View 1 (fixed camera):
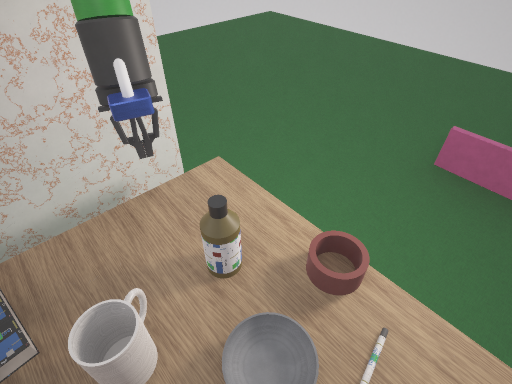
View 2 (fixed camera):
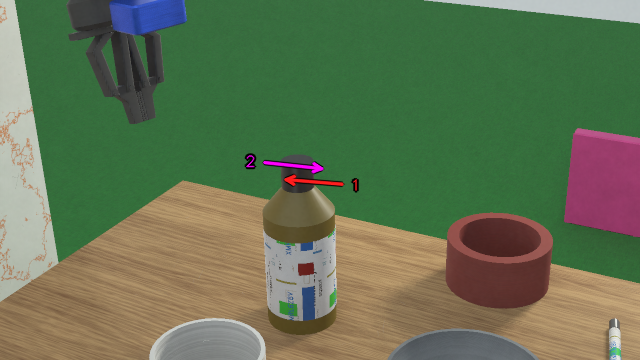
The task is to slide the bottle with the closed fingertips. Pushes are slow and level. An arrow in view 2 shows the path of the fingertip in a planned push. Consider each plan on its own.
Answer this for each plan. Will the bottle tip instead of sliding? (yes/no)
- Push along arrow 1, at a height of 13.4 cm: yes
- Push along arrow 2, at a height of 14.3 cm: yes
